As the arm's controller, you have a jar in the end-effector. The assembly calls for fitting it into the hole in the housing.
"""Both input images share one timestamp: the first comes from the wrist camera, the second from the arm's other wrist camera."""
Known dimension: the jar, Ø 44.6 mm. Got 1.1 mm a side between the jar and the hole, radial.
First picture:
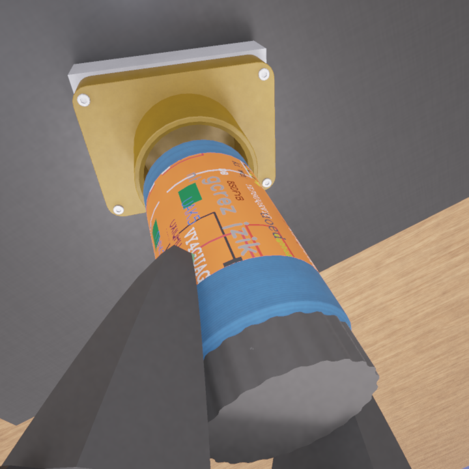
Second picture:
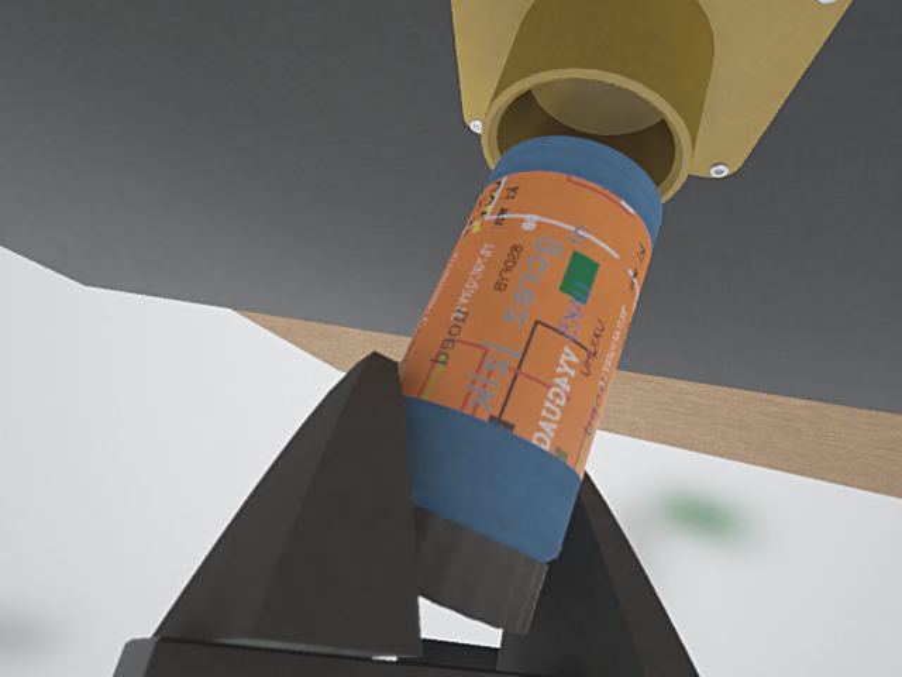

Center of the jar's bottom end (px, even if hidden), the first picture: (197, 188)
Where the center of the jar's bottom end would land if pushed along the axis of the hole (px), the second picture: (583, 164)
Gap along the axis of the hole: 11.4 mm
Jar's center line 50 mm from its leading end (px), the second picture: (507, 368)
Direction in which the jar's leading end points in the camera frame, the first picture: [-0.29, -0.62, 0.73]
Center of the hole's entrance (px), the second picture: (578, 159)
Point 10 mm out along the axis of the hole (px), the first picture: (201, 189)

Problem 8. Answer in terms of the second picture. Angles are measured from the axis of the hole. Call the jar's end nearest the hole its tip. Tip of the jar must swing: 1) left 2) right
1

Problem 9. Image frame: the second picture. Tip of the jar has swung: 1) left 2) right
2
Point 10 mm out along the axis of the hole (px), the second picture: (569, 190)
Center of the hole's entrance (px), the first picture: (198, 178)
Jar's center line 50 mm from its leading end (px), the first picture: (232, 271)

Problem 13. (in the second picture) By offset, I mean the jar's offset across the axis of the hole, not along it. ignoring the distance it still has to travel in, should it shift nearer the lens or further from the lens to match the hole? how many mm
nearer the lens, 1.5 mm
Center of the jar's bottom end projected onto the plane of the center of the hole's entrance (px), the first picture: (194, 175)

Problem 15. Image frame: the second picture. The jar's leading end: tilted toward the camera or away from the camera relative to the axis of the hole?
Away

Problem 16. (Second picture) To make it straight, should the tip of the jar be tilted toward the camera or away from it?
The tip should be tilted 4° toward the camera.
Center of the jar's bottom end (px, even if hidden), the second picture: (573, 199)
